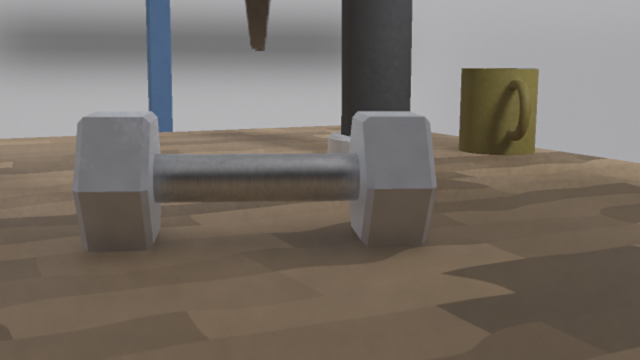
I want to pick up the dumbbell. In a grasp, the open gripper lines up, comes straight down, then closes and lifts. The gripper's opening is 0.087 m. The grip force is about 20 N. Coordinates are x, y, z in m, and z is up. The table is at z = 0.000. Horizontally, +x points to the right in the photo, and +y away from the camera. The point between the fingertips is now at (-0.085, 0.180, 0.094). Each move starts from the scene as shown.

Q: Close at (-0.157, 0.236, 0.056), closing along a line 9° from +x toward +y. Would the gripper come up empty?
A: Yes

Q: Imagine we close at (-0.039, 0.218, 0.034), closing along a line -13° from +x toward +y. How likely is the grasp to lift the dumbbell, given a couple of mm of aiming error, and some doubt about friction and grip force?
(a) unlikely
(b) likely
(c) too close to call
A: a

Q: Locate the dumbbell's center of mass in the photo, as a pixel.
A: (257, 177)

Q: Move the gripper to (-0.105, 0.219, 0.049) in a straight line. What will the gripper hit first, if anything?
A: Nothing

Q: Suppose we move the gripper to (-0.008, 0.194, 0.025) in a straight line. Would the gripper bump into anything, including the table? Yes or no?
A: Yes

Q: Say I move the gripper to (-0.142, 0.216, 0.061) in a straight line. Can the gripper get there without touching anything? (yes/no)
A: yes
